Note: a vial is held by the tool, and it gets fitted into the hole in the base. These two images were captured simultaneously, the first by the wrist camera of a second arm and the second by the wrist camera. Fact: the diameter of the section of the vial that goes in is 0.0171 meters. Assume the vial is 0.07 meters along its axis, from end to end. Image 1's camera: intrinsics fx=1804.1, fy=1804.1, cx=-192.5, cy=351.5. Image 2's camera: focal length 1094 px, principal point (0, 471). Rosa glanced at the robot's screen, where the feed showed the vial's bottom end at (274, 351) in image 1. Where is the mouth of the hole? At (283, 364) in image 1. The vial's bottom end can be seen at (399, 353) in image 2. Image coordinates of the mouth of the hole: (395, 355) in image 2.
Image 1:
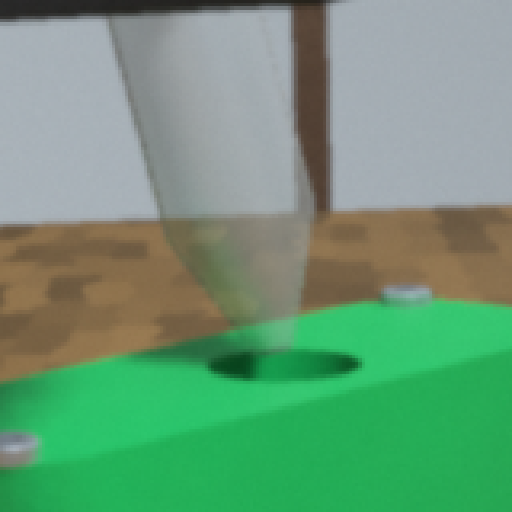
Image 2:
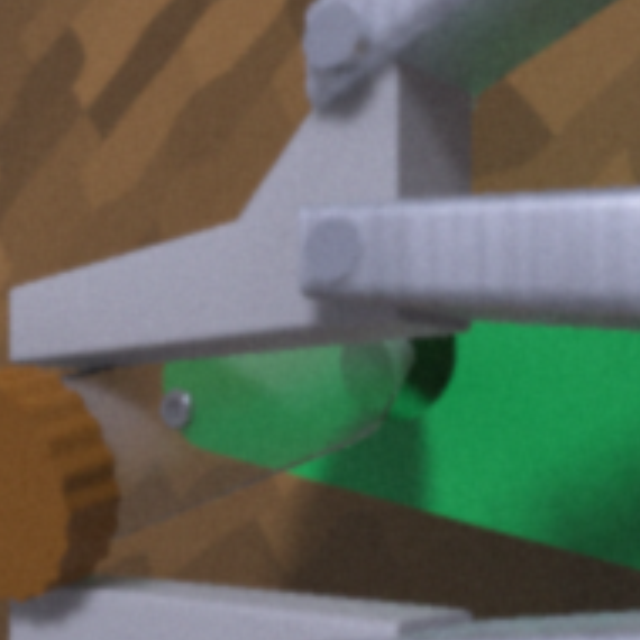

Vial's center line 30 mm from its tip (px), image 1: (207, 101)
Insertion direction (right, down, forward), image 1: [0.08, 0.98, 0.20]
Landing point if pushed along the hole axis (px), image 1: (274, 367)
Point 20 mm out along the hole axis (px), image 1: (279, 194)
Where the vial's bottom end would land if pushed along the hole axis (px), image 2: (408, 354)
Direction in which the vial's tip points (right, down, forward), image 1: [0.27, 0.96, 0.04]
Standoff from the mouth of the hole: 2.0 mm
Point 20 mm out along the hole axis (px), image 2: (299, 345)

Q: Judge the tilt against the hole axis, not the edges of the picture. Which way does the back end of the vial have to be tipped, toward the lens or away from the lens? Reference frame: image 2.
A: Away from the lens

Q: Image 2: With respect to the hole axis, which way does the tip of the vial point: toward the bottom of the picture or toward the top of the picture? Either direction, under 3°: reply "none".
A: Up

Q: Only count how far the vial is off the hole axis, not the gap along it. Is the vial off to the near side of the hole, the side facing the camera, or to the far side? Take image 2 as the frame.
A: near

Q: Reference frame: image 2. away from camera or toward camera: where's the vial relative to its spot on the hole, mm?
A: toward camera, 1.8 mm

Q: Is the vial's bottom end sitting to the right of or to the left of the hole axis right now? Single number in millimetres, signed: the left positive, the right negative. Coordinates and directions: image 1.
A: +1.0

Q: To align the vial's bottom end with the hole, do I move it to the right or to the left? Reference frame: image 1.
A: Right
